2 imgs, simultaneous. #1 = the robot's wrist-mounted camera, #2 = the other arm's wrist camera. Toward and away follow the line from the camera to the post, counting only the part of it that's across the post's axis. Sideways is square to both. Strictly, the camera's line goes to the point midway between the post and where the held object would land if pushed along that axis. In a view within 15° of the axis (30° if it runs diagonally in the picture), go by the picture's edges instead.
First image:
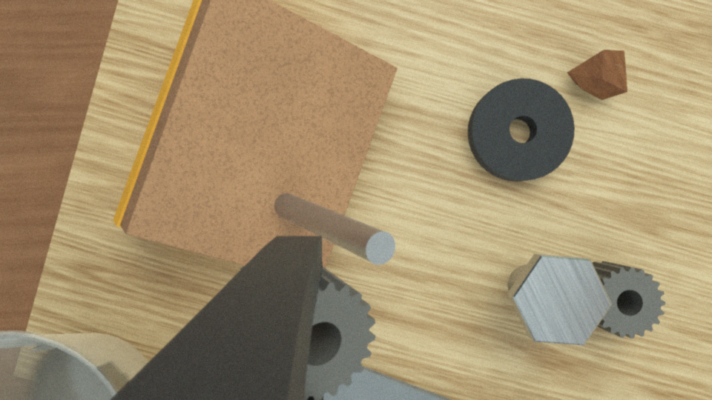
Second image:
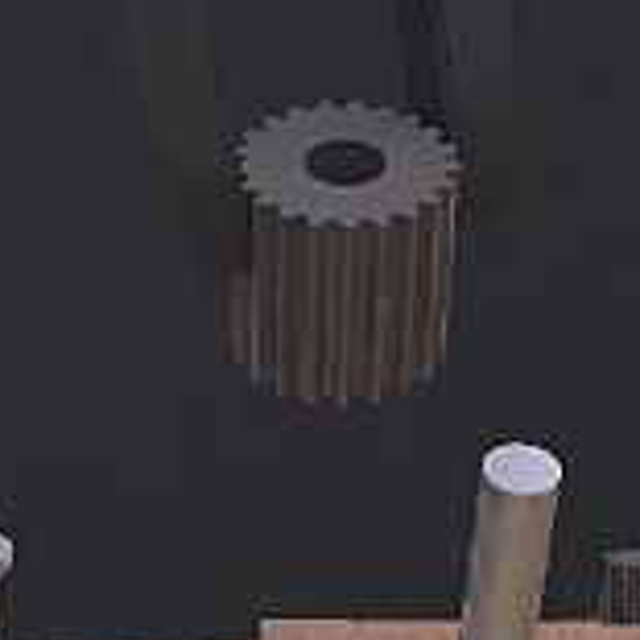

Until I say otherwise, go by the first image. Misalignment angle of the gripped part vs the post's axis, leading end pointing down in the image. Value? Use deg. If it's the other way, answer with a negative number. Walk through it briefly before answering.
Leading end at (277, 301)
20 mm back along its center line: (312, 335)
If it were straight, that would be at (312, 331)
The difference has a component of 3.6 px down in the image
At about 5.05 px/mm, that's 3.6 / 5.05 = 0.7 mm
Its back end leans asin(0.7 / 20) = 2° that way, so its leading end points up in the image
Final answer: -2

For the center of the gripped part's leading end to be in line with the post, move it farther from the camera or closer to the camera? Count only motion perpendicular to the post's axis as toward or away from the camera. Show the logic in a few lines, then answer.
The first image: leading end at (277, 301), post at (380, 248)
The second image: leading end at (338, 338), post at (521, 468)
Let g be the gap along the axis, d the offset away from the first image's camera, and s the offset downward in the first image
s ≈ 23.9 mm
In the first image it looks -16.9 mm out along the axis: 0.56 g + 0.82 d - 0.12 s = -16.9
In the second image it looks 12.0 mm out along the axis: 0.79 g - 0.62 d + 0.03 s = 12.0
Solving: g = 0.6 mm, d = -17.5 mm
Final answer: Farther

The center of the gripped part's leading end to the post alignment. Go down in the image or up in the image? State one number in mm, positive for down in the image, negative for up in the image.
-23.9

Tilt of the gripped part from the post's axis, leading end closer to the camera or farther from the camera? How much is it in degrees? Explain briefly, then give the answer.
Leading end at (277, 301)
20 mm back along its center line: (312, 335)
If it were straight, that would be at (312, 331)
The difference has a component of 2.1 px farther from the camera
At about 4.19 px/mm, that's 2.1 / 4.19 = 0.5 mm
Its back end leans asin(0.5 / 20) = 1° that way, so its leading end points closer to the camera
Final answer: 1° closer

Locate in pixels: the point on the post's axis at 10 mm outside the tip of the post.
(402, 257)

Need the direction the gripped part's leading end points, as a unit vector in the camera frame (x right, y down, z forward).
[-0.47, -0.20, 0.86]

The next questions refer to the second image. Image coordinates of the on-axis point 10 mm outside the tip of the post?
(532, 396)

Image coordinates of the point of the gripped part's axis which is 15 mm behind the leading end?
(342, 230)

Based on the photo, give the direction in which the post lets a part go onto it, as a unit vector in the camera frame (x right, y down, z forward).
[-0.02, 0.73, 0.68]

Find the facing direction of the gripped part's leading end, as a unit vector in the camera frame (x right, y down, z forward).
[0.02, 0.72, 0.69]

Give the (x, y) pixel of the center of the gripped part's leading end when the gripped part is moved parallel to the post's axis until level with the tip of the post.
(338, 343)

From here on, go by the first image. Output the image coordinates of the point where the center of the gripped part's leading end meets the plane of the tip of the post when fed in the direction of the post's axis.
(276, 300)
